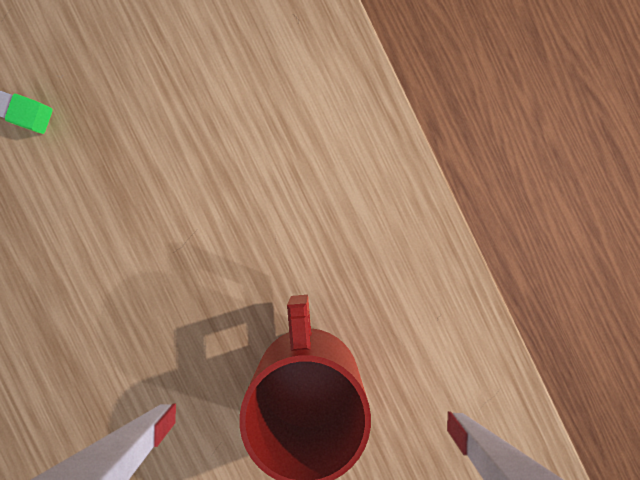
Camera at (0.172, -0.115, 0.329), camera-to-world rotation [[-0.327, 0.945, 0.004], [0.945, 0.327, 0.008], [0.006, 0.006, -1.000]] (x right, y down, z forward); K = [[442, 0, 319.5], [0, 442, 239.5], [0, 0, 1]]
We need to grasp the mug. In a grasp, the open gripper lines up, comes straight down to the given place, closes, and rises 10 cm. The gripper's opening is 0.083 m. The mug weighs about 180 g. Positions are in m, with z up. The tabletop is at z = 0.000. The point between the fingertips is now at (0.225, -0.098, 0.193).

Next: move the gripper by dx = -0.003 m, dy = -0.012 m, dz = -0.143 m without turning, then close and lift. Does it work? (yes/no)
yes

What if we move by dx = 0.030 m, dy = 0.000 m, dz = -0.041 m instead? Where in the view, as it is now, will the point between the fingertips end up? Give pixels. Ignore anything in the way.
(288, 445)

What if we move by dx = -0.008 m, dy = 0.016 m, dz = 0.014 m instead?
(377, 429)

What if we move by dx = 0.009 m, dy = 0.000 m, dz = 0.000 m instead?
(301, 445)

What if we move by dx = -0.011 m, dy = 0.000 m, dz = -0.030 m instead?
(322, 356)

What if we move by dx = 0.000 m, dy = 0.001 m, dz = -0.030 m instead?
(314, 385)

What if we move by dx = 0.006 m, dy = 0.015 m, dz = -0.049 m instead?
(342, 394)
